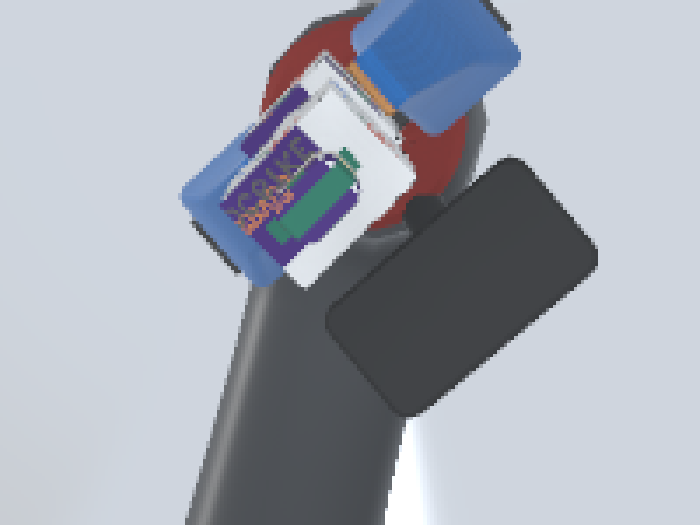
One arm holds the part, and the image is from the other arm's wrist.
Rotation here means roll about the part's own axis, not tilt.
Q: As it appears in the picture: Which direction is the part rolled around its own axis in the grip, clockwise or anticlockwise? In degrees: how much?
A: 3° anticlockwise
